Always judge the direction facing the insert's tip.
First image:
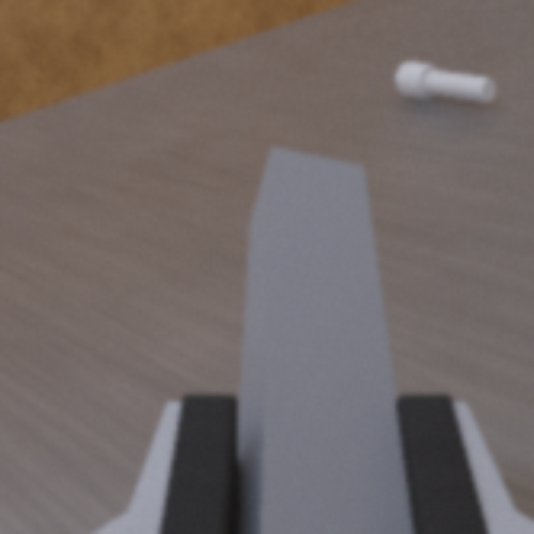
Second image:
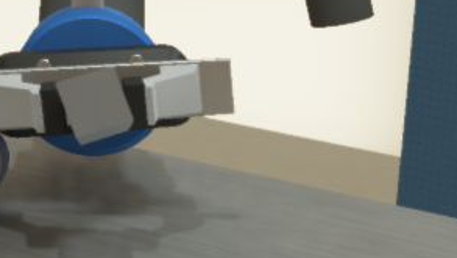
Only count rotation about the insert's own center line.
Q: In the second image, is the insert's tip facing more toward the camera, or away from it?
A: toward

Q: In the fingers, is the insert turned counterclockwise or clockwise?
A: counterclockwise
